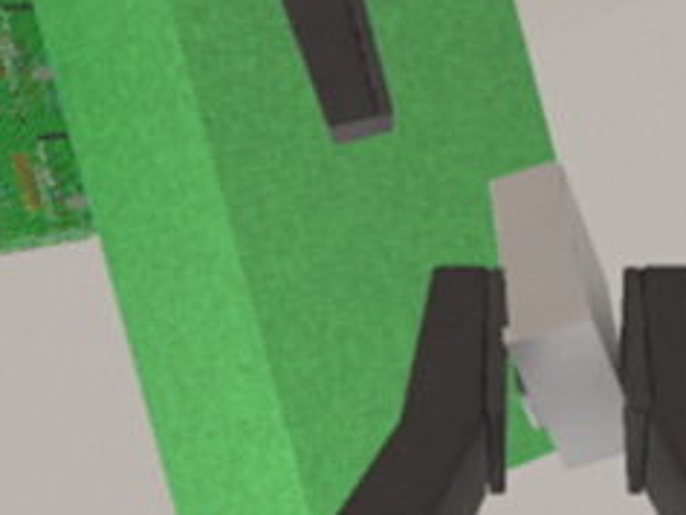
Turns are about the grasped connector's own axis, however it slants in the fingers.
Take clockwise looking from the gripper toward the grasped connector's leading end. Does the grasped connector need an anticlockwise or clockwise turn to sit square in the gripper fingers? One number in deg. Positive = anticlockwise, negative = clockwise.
-17
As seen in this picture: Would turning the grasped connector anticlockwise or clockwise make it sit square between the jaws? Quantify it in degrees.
clockwise, 17°
